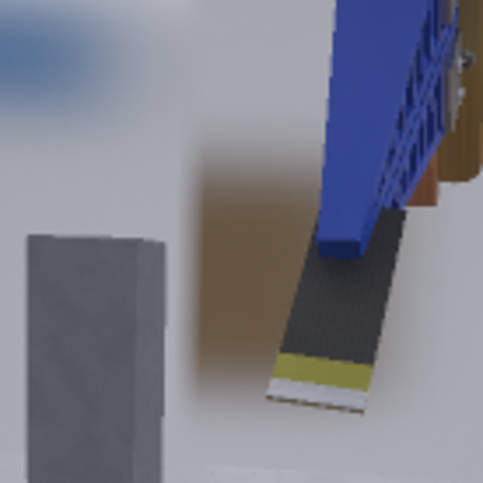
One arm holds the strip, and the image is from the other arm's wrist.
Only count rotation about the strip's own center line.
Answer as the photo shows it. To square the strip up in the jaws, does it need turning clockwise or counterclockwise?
counterclockwise
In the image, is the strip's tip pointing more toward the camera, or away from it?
toward
